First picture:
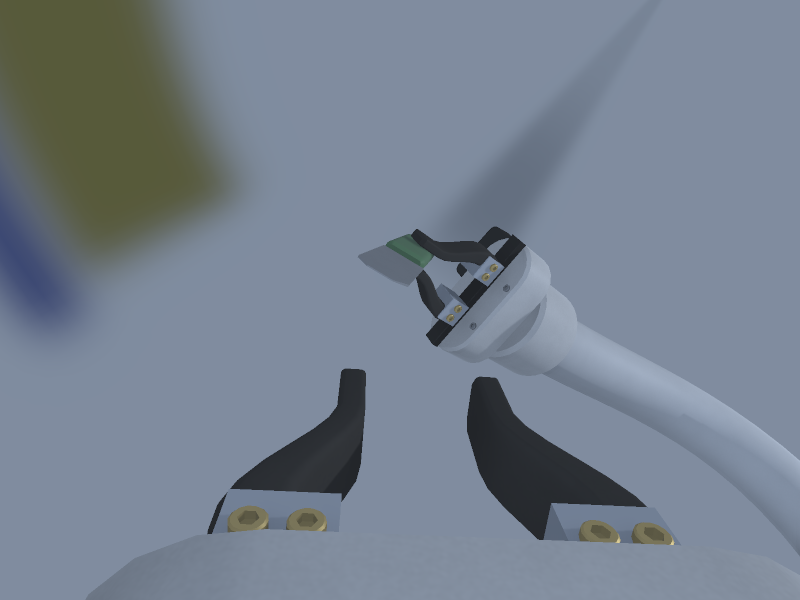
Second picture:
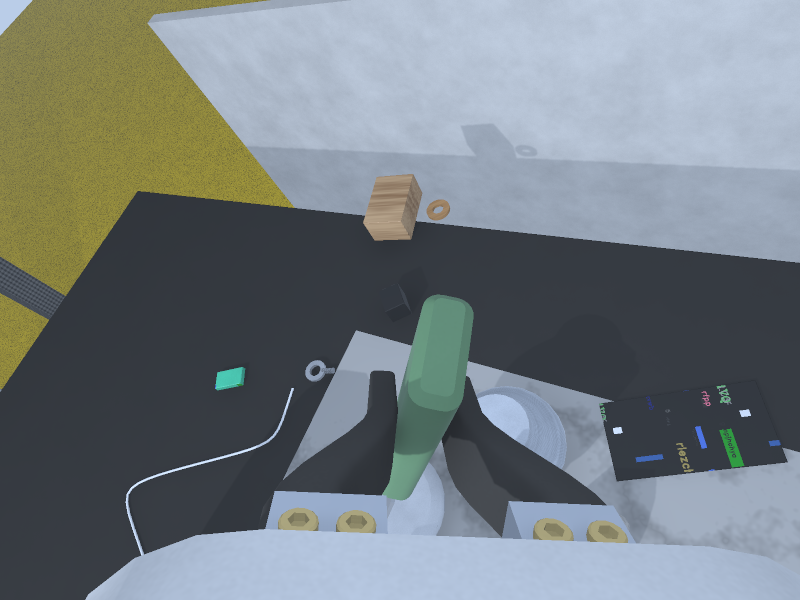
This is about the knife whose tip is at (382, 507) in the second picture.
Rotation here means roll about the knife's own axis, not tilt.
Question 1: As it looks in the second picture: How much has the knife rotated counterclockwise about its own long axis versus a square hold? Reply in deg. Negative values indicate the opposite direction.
-9

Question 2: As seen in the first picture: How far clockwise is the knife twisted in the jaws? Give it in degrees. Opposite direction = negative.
-9
